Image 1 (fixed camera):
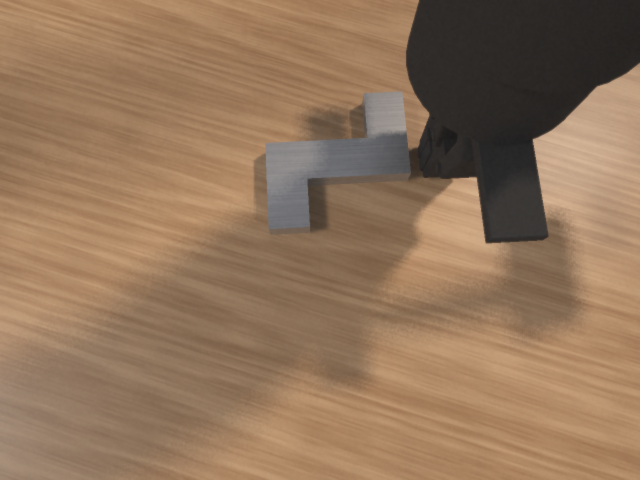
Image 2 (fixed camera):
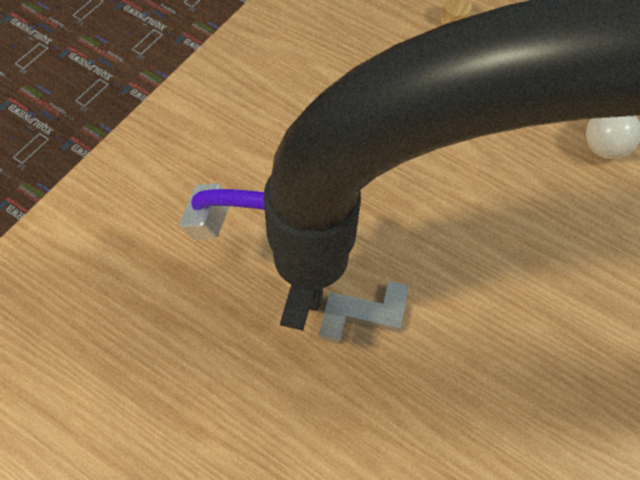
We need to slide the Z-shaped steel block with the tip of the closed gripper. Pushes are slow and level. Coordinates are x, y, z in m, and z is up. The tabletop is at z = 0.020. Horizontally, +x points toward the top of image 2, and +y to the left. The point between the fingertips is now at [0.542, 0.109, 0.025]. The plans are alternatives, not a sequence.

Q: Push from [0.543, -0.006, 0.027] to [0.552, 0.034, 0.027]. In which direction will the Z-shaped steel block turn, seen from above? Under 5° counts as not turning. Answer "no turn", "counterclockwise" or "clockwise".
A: counterclockwise

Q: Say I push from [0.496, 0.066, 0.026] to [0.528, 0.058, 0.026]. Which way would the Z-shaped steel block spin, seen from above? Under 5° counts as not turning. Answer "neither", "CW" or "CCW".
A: neither

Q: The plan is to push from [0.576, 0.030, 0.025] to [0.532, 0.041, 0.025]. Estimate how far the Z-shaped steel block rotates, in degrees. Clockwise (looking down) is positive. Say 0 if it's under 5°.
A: 24

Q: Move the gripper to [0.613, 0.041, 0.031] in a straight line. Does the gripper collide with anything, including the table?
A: Yes

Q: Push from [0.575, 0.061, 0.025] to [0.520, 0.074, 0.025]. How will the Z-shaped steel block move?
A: It slides, and turns counterclockwise by about 25° (seen from above).

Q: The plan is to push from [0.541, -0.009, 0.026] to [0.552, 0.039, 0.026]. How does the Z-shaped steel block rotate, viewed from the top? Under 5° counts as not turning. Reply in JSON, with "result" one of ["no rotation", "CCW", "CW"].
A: {"result": "CCW"}

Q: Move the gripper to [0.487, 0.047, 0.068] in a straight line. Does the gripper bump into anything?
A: Yes.

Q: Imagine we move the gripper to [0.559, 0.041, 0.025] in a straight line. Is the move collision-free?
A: No.

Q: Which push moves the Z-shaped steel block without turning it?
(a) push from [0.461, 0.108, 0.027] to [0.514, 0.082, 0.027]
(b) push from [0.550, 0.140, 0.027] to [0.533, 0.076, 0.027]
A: (b)
